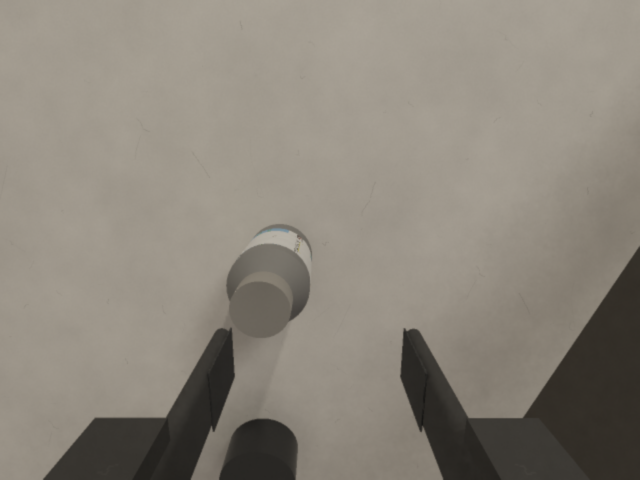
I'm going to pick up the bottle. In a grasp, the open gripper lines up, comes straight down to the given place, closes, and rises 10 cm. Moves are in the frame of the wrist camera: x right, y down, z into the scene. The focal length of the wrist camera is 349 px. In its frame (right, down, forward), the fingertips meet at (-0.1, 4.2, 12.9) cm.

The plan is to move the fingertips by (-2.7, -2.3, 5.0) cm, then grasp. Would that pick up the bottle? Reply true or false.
true

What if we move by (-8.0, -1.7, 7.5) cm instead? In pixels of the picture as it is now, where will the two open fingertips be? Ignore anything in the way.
(128, 282) and (234, 282)
